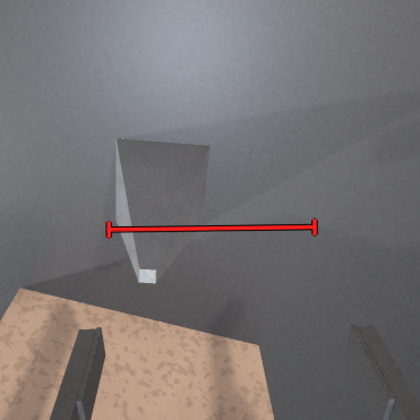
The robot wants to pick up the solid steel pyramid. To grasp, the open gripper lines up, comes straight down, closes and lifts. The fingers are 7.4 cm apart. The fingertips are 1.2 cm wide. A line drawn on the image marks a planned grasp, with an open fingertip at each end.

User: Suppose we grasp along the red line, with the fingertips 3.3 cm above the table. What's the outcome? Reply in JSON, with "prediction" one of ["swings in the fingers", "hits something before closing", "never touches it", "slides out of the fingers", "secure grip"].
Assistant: {"prediction": "secure grip"}
